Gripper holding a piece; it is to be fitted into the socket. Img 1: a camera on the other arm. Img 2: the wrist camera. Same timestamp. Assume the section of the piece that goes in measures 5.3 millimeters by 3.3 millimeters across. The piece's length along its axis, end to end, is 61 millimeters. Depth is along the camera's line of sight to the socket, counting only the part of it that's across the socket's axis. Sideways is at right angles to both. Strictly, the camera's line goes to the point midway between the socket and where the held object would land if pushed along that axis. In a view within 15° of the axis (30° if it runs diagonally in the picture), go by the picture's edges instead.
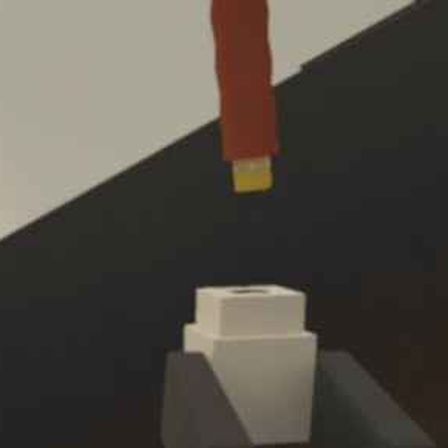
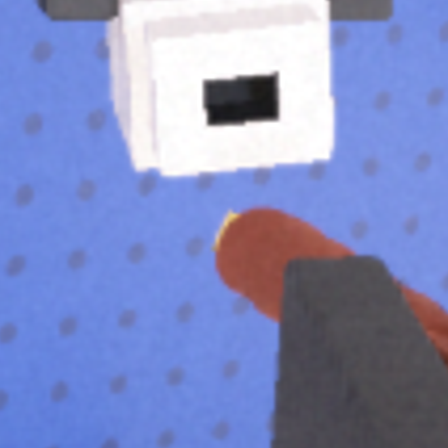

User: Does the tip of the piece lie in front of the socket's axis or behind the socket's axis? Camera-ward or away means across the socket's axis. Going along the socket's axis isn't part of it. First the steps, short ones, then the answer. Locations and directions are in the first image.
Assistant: The first image: tip at (253, 188), socket at (249, 291)
The second image: tip at (249, 241), socket at (241, 100)
Let g be the gap along the axis, d the offset away from the first image's camera, and s the offset to the right in the first image
s ≈ 0.1 mm
In the first image it looks 17.2 mm out along the axis: 0.99 g + 0.12 d = 17.2
In the second image it looks -4.5 mm across the axis (right is positive): -0.7 d - 0.71 s = -4.5
Solving: g = 16.6 mm, d = 6.3 mm
Final answer: Behind
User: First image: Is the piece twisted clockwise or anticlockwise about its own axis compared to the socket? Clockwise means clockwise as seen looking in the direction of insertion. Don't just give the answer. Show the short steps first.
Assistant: Across its tip, its midline runs from (237, 189) to (269, 186)
Matched to the socket, that would run from (238, 191) to (268, 185)
So it's rolled about 31° clockwise
Final answer: Clockwise
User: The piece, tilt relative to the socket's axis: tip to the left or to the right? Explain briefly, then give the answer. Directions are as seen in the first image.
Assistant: Tip at (253, 188)
20 mm back along its center line: (243, 63)
If it were straight, that would be at (258, 62)
The difference has a component of 14.6 px to the left
At about 6.45 px/mm, that's 14.6 / 6.45 = 2.3 mm
Its tail end leans asin(2.3 / 20) = 7° that way, so its tip points to the right
Final answer: Right
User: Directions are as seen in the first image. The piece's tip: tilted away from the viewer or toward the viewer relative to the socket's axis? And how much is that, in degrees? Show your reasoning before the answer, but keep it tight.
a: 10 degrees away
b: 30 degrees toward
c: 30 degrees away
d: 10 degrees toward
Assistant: If it were straight, the piece would be seen about 90° from end-on
It's seen about 80° from end-on
Its tail end leans 90 - 80 = 10° toward the viewer, so its tip points away from the viewer
Final answer: a
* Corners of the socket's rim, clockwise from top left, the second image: (204, 82), (276, 73), (279, 118), (207, 126)
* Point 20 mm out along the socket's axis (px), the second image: (285, 181)
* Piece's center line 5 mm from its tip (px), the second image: (271, 257)
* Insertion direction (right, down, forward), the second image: [-0.02, -0.37, 0.93]
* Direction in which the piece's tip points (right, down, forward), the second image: [-0.17, -0.24, 0.96]
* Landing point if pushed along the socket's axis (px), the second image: (216, 170)
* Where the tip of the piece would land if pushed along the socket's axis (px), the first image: (249, 286)
